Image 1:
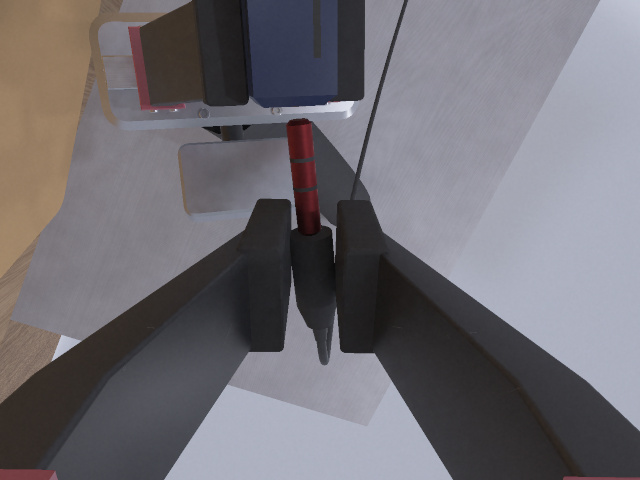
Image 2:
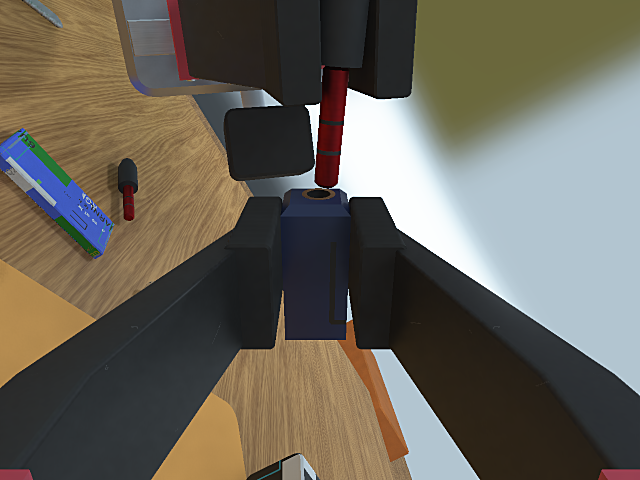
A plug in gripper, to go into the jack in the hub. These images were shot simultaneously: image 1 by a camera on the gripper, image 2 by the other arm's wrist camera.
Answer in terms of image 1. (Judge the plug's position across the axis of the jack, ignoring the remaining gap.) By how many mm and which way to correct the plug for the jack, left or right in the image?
0.9 mm left

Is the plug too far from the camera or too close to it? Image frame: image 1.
Too far from the camera, by 4.3 mm.

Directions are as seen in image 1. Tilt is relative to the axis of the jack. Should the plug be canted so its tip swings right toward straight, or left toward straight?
Right
